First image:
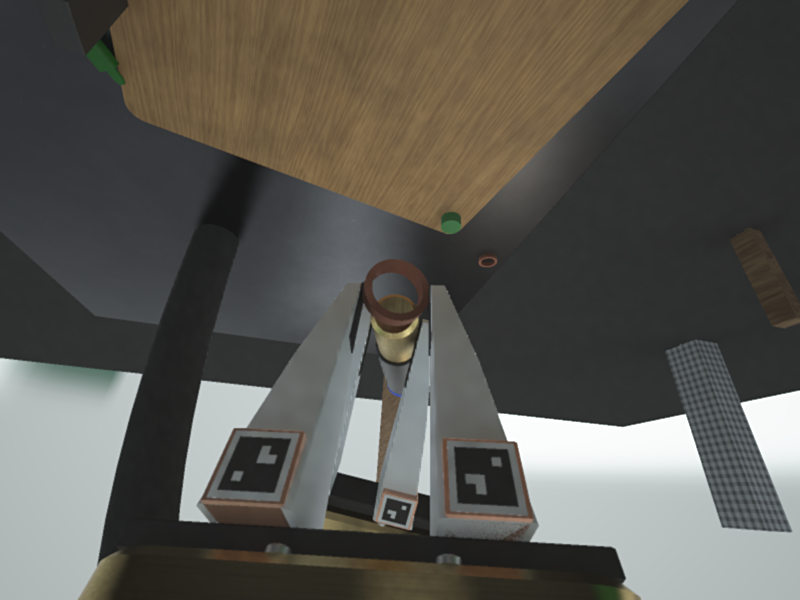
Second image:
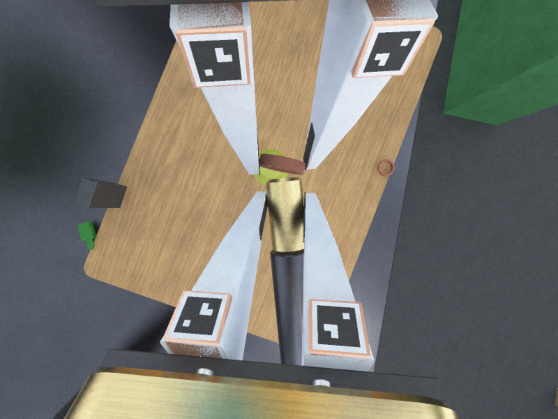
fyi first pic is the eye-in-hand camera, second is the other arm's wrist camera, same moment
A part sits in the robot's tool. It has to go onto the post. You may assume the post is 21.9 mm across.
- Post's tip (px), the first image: (394, 314)
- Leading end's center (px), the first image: (394, 295)
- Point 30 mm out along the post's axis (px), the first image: (390, 284)
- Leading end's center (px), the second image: (280, 170)
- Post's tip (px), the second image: (283, 178)
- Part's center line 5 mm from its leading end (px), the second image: (282, 162)
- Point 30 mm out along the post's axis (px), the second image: (278, 127)
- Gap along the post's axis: 5.4 mm
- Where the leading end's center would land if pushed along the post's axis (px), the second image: (281, 178)
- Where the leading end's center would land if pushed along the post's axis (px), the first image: (394, 300)
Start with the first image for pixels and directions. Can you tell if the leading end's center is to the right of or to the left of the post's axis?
Right
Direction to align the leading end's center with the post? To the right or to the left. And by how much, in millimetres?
Left, 0.8 mm
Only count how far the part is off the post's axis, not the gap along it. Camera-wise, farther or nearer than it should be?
Farther
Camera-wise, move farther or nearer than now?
Nearer
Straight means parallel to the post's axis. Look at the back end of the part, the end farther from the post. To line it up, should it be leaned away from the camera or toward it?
Away
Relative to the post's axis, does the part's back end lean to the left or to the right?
Right
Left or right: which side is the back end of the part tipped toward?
Right
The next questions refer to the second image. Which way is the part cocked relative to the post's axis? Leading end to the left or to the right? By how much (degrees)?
Left, 17°
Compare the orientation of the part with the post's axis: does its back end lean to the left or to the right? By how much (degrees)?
Right, 17°
